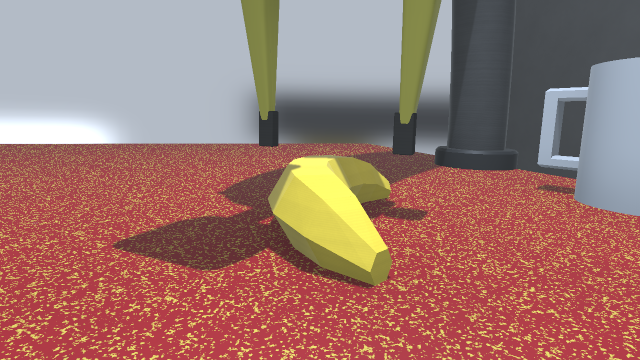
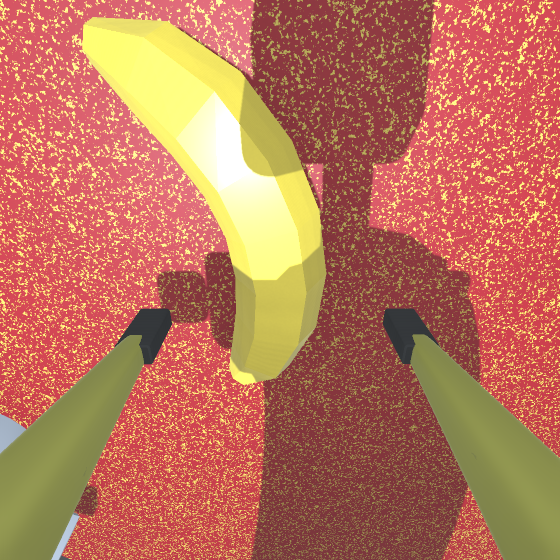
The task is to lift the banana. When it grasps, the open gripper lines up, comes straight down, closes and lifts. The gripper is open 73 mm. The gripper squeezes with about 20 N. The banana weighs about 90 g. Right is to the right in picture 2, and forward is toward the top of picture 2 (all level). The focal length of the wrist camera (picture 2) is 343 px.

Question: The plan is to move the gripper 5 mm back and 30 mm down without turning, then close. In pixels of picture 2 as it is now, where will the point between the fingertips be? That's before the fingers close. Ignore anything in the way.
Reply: (277, 288)

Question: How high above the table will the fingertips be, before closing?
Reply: 4 mm

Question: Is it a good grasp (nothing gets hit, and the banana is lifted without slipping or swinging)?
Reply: Yes
